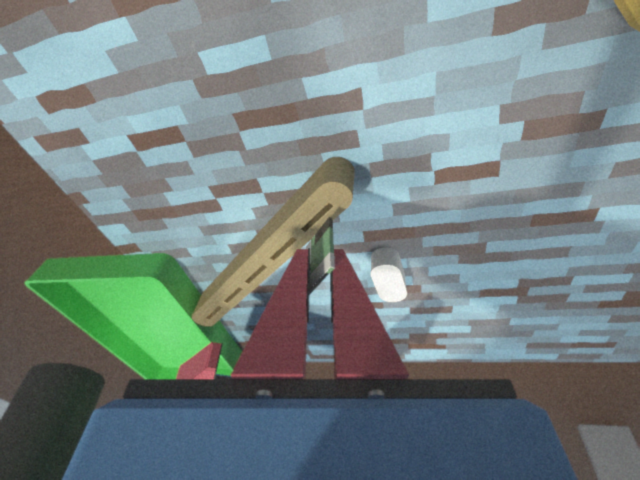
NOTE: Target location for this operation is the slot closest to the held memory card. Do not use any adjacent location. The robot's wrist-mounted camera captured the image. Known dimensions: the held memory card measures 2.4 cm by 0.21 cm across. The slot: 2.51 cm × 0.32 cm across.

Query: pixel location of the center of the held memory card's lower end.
(318, 232)

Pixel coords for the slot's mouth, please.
(316, 218)

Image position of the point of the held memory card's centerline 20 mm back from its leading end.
(318, 262)

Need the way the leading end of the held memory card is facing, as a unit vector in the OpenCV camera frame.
[0.00, -0.70, 0.71]

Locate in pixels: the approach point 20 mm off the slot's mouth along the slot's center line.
(311, 245)

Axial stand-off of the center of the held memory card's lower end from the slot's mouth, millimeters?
10.6 mm

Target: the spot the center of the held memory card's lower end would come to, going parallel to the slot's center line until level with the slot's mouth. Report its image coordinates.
(321, 219)

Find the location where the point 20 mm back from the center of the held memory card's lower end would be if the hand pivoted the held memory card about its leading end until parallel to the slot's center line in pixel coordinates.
(313, 262)

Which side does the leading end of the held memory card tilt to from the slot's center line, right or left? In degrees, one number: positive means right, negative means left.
-6.6

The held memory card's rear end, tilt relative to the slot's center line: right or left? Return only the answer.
Right

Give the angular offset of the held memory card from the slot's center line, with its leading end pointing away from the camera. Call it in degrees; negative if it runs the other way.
+1.0

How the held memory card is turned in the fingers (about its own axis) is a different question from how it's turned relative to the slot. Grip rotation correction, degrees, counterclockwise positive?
+29.4°

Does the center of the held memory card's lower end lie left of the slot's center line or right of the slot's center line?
Right

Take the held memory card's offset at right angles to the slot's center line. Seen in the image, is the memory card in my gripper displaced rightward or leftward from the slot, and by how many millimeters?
Rightward, 2.4 mm

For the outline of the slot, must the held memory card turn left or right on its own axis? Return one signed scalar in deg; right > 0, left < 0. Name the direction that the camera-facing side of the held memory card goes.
+8.2

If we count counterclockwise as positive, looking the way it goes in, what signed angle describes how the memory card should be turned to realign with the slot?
-8.2°
